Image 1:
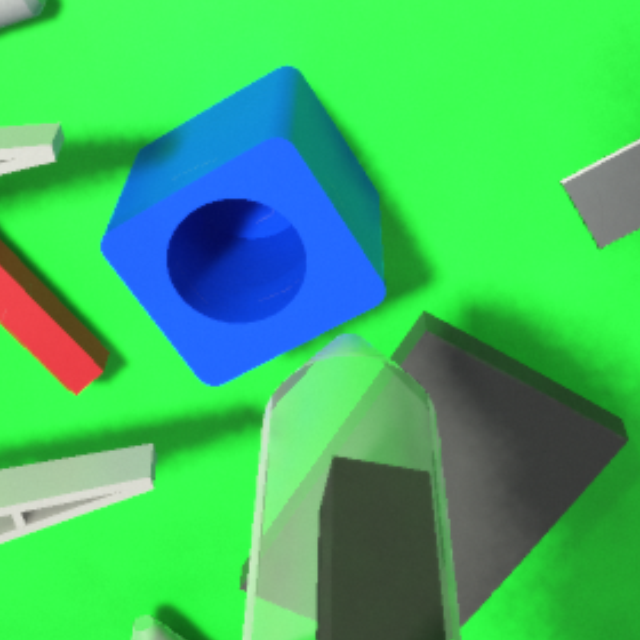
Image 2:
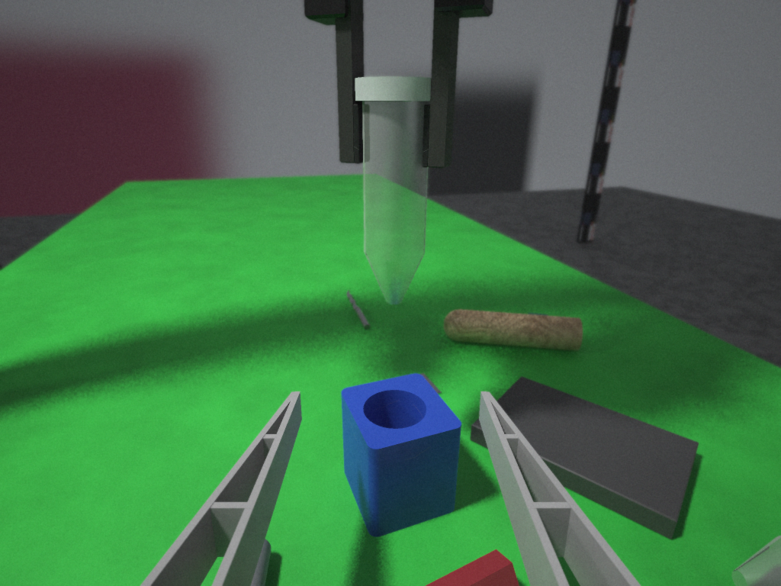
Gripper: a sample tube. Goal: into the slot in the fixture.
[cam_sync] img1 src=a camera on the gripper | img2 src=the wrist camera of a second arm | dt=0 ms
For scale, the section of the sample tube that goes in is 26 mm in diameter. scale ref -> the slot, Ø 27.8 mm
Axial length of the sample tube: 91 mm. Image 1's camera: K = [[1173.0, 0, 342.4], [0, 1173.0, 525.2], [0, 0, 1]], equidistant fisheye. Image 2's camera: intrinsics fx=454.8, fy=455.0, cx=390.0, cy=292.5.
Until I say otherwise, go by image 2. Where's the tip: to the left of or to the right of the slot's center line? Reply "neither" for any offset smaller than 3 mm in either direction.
neither
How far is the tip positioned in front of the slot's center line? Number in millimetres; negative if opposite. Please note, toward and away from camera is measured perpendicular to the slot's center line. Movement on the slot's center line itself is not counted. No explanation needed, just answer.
-22.4
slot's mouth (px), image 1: [236, 262]
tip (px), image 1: [349, 350]
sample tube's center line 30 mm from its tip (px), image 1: [350, 457]
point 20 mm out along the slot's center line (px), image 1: [227, 311]
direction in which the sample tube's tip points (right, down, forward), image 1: [0.00, -0.63, 0.77]
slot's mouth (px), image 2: [394, 408]
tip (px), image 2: [393, 301]
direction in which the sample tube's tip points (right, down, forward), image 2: [-0.01, 0.93, 0.38]
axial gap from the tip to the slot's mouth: 41.1 mm
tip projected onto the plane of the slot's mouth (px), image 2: [392, 379]
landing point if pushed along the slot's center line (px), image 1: [348, 242]
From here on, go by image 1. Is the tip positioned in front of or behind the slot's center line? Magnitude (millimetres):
in front, 6.3 mm
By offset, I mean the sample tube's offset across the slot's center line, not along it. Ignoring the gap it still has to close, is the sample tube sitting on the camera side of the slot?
Yes
